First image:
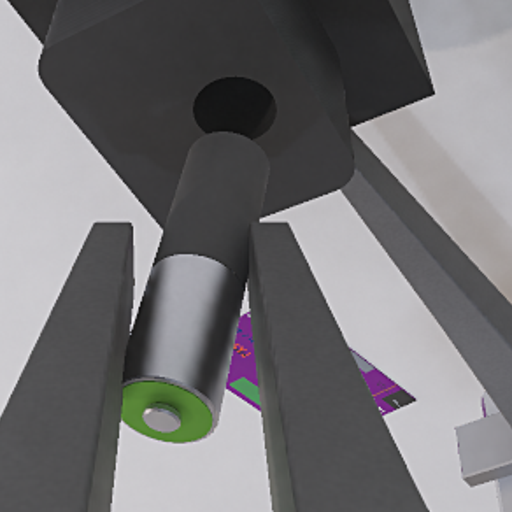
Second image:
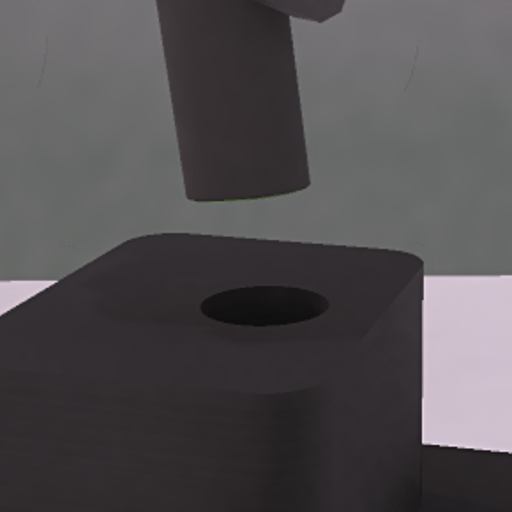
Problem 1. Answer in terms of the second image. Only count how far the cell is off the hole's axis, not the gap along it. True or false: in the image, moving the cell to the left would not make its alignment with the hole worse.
False
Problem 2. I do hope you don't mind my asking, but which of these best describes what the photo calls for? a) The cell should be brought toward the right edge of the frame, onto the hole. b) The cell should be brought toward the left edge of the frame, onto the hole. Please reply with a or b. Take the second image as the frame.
a
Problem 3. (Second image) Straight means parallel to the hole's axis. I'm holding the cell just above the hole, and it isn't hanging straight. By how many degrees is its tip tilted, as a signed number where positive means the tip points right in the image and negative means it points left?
5°
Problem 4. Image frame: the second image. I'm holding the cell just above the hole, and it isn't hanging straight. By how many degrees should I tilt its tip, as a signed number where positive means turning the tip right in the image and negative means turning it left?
-5°
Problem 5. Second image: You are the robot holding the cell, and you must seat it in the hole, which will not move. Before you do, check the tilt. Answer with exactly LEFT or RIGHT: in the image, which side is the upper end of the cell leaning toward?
LEFT
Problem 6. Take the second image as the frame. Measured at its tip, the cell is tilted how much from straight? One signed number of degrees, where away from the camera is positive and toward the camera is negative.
-7°
